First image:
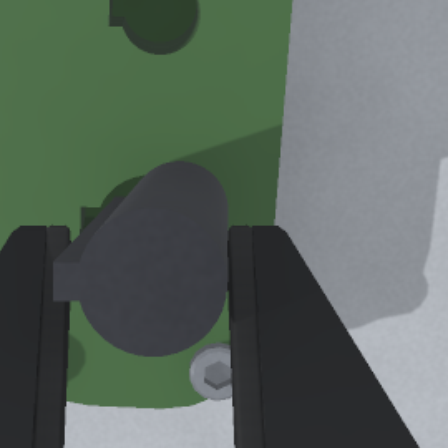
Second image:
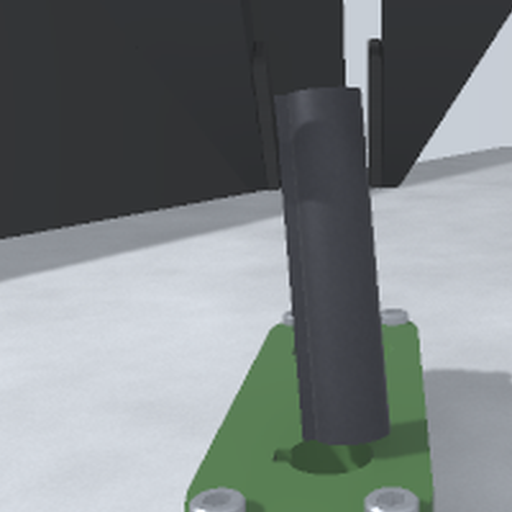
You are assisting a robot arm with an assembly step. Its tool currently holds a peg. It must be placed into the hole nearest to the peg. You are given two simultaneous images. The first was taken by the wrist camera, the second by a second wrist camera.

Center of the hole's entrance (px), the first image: (150, 228)
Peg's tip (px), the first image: (179, 209)
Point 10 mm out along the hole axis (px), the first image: (150, 251)
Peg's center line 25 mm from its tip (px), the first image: (168, 238)
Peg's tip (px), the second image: (353, 433)
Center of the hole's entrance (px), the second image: (330, 454)
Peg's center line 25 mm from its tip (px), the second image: (338, 264)
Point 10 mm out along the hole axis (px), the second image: (328, 387)
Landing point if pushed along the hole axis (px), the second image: (353, 446)
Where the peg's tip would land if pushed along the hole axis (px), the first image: (179, 205)
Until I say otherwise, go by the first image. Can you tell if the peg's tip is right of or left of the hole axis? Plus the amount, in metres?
0.003 m right
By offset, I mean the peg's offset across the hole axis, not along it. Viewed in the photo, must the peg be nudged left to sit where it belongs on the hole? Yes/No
Yes
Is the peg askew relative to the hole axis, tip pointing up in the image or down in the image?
Down
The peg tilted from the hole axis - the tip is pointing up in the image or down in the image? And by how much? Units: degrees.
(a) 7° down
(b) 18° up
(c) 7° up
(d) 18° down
a
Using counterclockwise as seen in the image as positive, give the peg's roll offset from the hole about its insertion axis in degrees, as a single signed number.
3
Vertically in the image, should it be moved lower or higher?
Lower
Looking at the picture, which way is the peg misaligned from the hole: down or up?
Up
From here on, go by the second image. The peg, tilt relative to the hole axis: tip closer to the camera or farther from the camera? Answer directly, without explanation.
Closer
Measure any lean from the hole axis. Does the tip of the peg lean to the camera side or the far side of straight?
It leans to the camera side, by 8°.
